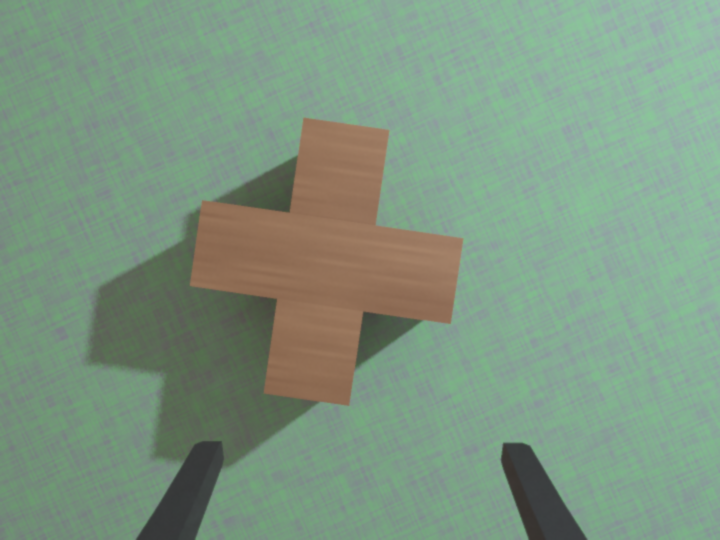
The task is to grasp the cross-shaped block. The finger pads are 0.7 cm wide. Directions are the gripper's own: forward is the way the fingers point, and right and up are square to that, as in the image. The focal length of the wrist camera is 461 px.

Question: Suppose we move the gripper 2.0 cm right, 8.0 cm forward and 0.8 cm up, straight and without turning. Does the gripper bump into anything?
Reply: Yes

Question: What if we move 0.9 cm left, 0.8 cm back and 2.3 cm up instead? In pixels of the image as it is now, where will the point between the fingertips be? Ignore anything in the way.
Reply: (316, 387)

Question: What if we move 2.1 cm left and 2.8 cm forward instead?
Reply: (291, 381)

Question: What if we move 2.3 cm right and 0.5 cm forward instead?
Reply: (457, 436)

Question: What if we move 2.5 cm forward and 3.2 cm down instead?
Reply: (362, 474)

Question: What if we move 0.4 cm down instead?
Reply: (362, 465)

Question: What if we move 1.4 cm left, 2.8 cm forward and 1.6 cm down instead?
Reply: (317, 426)
